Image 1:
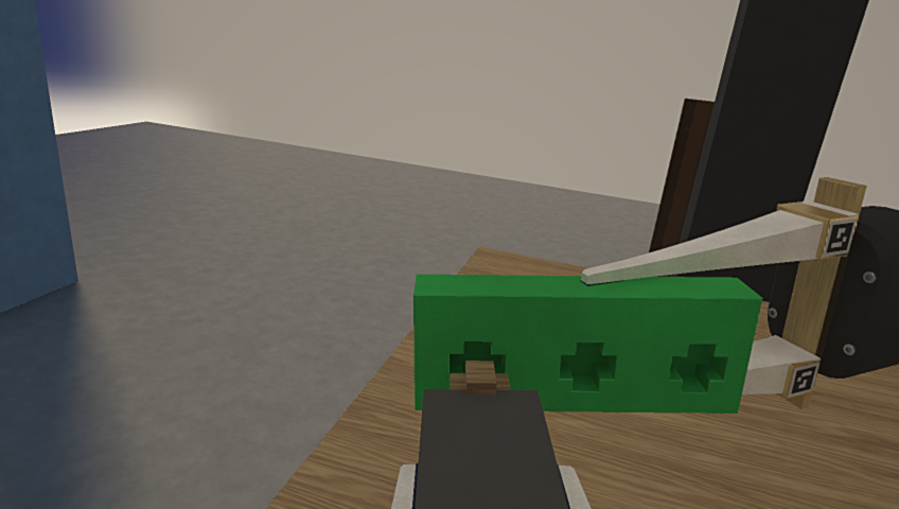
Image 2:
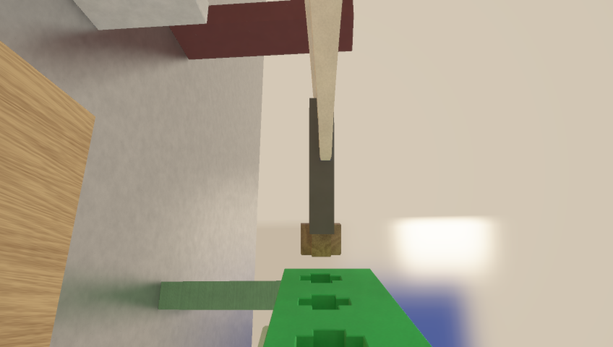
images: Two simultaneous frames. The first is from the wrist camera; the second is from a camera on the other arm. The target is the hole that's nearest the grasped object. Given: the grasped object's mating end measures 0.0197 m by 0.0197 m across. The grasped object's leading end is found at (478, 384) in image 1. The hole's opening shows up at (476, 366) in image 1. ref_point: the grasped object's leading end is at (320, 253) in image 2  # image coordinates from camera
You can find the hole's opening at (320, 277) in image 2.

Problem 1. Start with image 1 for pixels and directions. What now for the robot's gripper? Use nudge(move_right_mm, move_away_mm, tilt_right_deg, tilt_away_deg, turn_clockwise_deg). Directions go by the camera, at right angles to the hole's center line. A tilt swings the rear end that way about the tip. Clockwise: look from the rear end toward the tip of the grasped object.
nudge(0.0, 0.0, 0, 0, 0)
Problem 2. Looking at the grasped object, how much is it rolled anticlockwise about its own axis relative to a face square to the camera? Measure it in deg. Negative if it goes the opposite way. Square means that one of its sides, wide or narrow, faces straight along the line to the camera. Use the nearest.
-6.0
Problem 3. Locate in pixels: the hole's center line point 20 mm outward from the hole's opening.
(479, 398)
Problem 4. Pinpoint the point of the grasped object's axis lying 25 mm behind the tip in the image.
(482, 429)
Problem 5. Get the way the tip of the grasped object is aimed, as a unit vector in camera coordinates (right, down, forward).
[0.00, -0.34, 0.94]
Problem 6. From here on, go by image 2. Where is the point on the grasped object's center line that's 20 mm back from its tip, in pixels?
(320, 213)
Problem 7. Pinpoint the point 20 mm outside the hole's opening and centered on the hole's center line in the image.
(320, 237)
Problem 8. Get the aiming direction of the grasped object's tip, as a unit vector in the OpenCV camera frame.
[0.00, 1.00, -0.04]
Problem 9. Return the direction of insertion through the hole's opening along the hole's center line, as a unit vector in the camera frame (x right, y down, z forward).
[0.00, 1.00, -0.04]
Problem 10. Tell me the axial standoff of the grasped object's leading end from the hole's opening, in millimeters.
11.9
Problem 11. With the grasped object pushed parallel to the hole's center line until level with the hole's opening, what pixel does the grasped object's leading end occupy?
(320, 277)
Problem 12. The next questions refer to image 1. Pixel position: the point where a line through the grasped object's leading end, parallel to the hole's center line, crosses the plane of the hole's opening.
(476, 366)
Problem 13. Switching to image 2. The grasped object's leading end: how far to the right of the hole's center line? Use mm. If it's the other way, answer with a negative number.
0.0
